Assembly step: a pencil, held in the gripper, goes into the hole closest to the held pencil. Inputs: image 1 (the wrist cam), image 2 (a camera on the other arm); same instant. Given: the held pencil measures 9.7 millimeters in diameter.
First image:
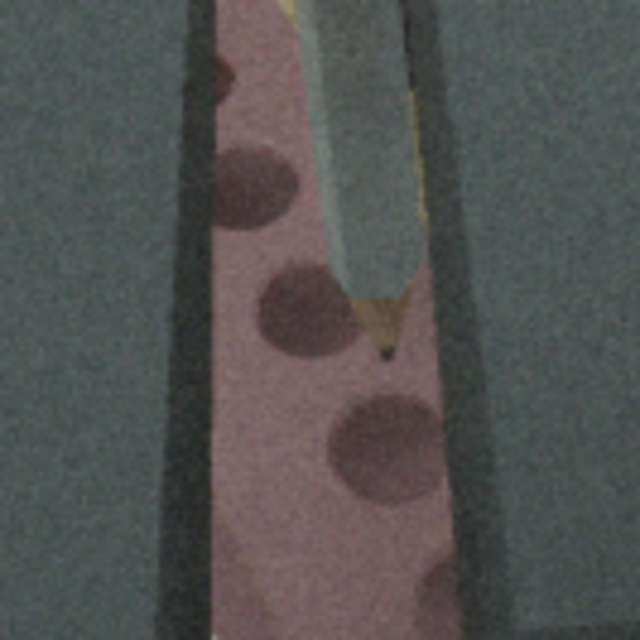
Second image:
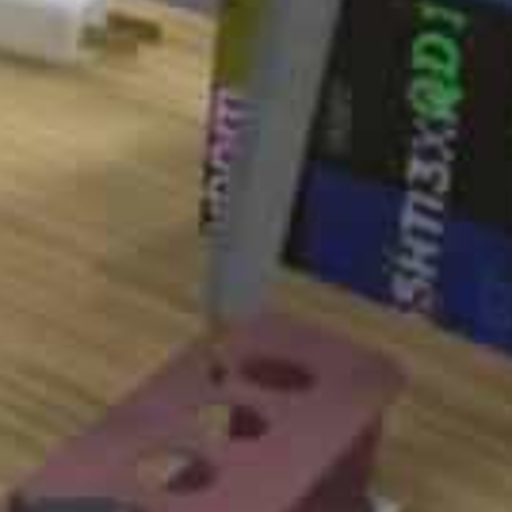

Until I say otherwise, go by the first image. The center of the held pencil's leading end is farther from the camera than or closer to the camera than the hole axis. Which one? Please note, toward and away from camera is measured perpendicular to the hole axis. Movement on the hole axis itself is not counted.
farther

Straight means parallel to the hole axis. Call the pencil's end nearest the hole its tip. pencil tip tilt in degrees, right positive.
4

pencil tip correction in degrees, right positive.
-4

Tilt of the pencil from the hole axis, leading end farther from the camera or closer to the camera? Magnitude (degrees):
0°
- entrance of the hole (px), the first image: (392, 443)
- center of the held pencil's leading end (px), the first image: (387, 360)
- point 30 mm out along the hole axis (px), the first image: (388, 228)
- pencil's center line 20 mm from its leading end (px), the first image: (371, 218)
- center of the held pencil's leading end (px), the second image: (215, 383)
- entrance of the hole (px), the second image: (228, 416)
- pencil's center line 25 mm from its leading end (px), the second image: (248, 238)
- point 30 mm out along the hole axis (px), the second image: (260, 240)
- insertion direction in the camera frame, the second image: [-0.14, 0.87, 0.47]
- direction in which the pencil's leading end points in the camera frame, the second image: [-0.18, 0.84, 0.52]
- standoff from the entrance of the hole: 0.69 cm
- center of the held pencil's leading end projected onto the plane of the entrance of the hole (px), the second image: (208, 423)
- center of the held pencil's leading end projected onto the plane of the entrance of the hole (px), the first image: (388, 406)

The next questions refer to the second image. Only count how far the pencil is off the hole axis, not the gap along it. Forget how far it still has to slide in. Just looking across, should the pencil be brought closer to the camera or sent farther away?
farther away

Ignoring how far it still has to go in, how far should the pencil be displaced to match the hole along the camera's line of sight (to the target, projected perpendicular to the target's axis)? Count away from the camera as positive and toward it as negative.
+2.9 mm
